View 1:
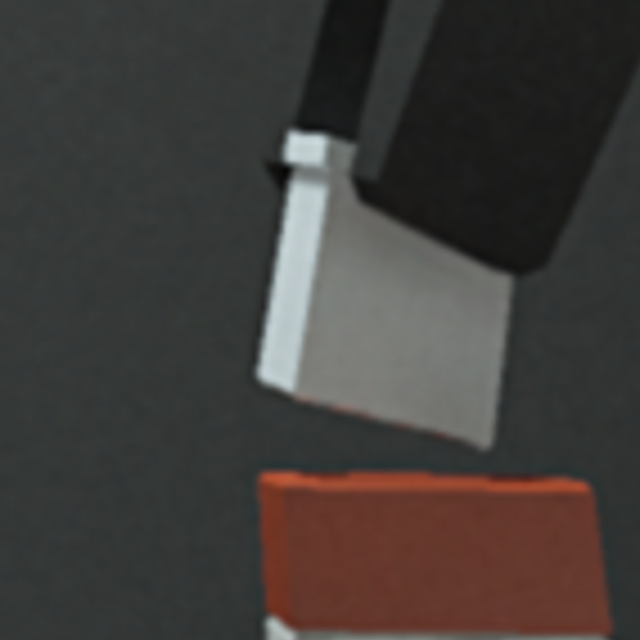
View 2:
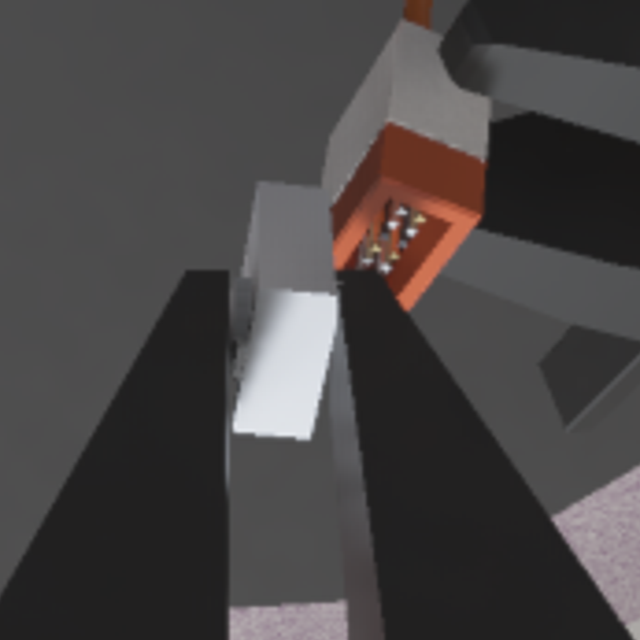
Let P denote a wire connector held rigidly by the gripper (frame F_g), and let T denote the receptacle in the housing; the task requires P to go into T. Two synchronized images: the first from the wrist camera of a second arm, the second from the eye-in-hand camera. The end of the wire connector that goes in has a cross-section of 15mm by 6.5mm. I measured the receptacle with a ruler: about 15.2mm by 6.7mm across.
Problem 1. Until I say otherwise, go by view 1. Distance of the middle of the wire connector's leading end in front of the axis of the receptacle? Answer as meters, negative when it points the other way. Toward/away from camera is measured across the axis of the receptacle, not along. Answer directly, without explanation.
-0.010
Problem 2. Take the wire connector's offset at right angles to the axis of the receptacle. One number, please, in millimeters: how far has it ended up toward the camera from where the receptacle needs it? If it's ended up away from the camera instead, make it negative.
-10 mm
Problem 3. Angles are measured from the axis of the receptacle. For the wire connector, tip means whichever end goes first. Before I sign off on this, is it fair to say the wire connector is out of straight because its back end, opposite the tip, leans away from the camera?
No
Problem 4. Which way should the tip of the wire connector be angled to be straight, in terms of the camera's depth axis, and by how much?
Toward the camera, 3°
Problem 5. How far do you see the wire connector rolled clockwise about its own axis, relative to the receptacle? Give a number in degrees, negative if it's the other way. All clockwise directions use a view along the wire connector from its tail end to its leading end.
-14
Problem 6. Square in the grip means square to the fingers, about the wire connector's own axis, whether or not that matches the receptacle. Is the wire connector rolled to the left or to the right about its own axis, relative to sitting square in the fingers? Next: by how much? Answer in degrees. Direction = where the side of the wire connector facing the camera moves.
Left, 8°
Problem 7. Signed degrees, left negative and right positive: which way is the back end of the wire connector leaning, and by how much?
+14°
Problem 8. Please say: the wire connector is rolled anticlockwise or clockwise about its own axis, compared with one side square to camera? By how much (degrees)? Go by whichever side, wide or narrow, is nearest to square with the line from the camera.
Anticlockwise, 26°
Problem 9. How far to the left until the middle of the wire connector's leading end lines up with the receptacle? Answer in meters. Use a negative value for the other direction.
-0.003
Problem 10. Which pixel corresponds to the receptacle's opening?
[418, 477]
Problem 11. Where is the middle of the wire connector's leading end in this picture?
[372, 415]
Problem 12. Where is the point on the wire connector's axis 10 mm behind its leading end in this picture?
[394, 264]
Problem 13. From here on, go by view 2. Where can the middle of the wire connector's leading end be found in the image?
[280, 247]
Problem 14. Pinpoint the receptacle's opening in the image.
[387, 257]
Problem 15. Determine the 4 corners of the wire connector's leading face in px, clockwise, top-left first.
[257, 179], [327, 186], [302, 312], [236, 305]
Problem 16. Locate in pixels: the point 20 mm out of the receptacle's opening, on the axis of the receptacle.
[363, 423]
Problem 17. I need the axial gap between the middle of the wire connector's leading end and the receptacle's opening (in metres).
0.003 m
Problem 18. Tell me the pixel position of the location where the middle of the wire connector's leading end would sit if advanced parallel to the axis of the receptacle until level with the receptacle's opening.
[285, 222]
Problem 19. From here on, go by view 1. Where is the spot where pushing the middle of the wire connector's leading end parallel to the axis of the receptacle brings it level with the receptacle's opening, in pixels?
[376, 470]
